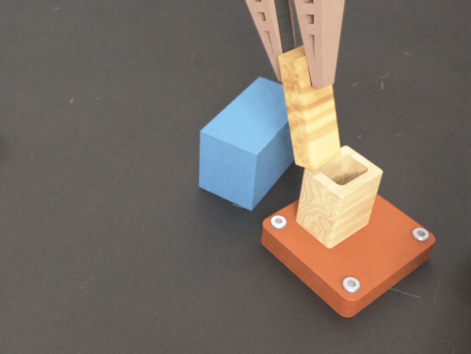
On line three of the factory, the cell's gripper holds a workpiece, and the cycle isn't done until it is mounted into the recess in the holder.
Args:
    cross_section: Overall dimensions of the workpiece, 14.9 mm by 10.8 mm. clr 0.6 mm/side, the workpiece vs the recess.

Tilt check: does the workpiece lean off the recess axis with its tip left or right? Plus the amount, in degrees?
right, 17 degrees
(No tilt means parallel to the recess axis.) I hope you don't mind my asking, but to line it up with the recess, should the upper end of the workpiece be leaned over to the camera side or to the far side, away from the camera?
Camera side
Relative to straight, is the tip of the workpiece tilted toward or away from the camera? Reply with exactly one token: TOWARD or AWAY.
TOWARD
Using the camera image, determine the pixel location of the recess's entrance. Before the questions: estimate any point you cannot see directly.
[343, 169]
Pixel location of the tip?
[318, 158]
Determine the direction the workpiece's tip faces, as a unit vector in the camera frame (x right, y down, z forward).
[0.19, 0.89, 0.42]
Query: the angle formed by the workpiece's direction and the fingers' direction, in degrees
0 degrees
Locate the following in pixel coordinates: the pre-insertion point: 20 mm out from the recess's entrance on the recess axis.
[353, 126]
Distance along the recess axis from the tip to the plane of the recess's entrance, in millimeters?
3.8 mm
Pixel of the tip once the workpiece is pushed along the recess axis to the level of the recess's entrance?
[316, 166]
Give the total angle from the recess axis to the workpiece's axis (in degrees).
21 degrees
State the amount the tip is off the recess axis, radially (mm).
10.1 mm
